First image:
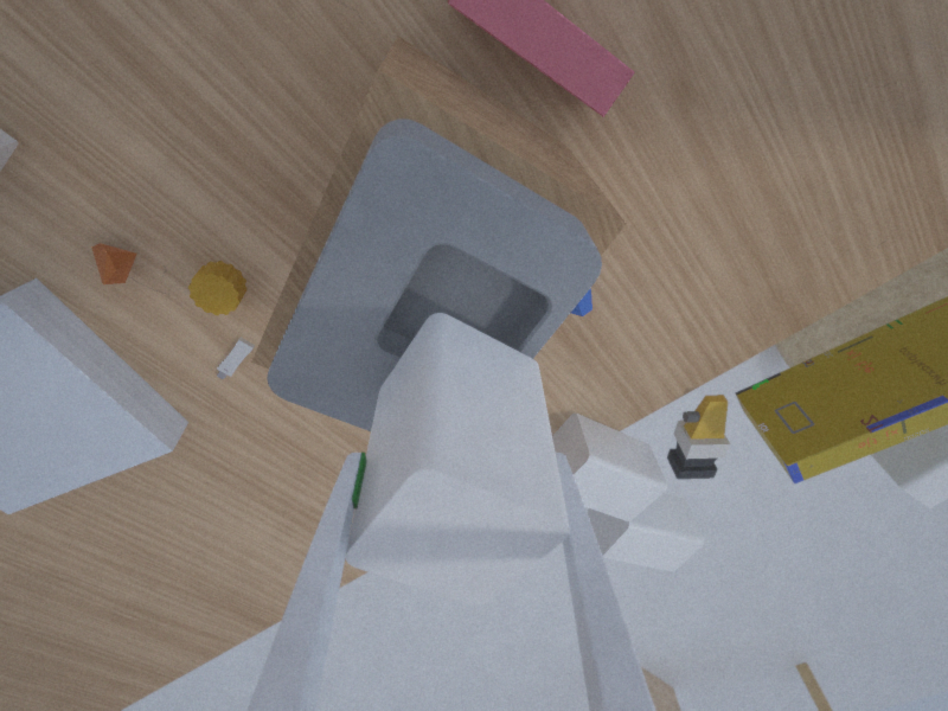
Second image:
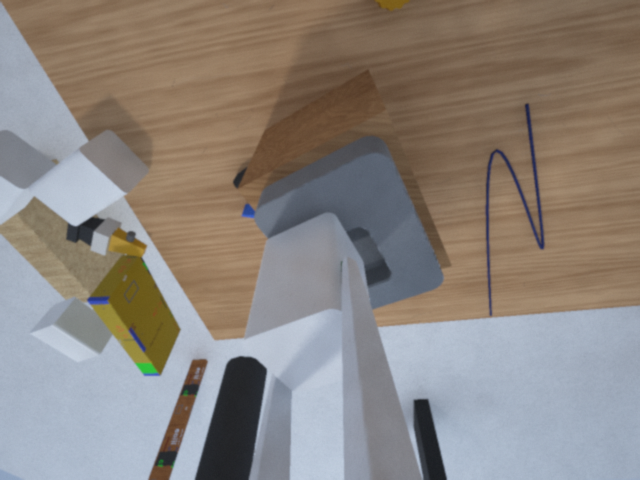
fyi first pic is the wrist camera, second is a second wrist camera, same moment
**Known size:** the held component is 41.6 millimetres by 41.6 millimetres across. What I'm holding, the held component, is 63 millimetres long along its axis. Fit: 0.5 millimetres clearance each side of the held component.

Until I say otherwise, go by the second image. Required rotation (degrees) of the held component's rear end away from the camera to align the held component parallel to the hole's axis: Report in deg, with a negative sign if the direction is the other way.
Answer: 2.1
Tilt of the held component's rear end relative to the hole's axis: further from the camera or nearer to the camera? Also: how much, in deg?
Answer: Nearer, 2.1°
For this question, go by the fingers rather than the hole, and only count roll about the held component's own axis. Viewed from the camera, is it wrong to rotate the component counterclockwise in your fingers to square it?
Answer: No
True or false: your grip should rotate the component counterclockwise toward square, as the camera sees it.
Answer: True
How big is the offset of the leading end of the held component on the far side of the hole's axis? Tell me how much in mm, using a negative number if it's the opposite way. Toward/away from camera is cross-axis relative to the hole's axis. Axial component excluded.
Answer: -11.9
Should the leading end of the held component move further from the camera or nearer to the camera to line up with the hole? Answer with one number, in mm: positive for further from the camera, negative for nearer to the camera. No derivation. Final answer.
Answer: 11.9
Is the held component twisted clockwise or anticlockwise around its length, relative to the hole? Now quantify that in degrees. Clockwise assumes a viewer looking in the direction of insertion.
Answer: Clockwise, 1.1°
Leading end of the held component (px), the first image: (457, 381)
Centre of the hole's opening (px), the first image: (461, 325)
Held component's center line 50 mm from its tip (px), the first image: (455, 502)
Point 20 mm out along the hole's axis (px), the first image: (464, 363)
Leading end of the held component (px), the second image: (315, 254)
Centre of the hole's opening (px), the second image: (345, 266)
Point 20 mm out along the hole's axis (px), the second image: (346, 292)
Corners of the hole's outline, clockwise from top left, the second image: (293, 255), (363, 225), (394, 277), (330, 300)
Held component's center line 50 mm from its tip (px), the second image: (314, 328)
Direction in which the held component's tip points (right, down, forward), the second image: [0.00, -0.59, 0.81]
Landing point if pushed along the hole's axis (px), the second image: (315, 250)
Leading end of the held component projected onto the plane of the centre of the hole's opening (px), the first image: (457, 376)
